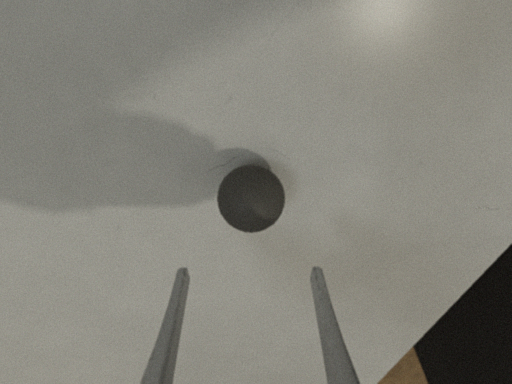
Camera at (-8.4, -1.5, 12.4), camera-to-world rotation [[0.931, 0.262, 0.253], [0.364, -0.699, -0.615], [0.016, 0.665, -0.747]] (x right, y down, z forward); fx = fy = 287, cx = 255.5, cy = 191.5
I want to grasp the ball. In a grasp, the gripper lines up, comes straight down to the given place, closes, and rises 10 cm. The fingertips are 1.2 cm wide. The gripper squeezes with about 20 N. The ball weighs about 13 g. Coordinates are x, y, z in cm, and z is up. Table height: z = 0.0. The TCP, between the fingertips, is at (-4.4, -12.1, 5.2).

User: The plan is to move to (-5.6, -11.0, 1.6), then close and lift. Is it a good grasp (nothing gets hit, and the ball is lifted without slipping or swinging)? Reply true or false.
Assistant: true

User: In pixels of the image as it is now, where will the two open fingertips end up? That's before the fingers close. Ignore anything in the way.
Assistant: (182, 194) and (289, 194)

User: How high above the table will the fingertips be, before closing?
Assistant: 1.6 cm

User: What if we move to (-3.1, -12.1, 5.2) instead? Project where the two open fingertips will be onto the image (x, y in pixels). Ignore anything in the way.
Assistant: (216, 278) and (335, 277)

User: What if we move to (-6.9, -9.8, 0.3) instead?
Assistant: (166, 154) and (275, 154)

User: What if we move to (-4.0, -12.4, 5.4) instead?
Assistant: (195, 281) and (316, 281)
